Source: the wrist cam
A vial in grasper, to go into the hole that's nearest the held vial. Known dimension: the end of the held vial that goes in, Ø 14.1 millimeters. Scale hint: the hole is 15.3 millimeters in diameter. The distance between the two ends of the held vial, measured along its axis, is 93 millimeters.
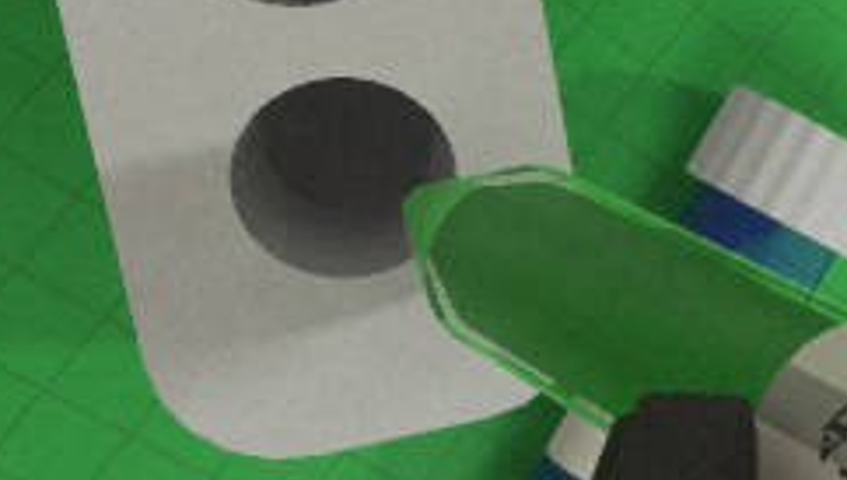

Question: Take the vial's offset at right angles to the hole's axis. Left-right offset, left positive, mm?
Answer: -5.2 mm

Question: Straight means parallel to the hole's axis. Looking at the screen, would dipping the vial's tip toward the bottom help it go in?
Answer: Yes

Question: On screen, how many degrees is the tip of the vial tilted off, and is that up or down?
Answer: 13°, up

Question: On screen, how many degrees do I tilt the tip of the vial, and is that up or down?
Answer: 13°, down

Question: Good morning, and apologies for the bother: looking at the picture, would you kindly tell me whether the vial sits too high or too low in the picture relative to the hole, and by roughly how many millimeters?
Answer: Too low, by 2.3 mm

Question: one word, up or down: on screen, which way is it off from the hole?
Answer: down

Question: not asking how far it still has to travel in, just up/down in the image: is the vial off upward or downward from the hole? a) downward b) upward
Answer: a

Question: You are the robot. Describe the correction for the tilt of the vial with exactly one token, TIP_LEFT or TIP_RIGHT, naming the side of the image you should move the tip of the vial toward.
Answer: TIP_RIGHT
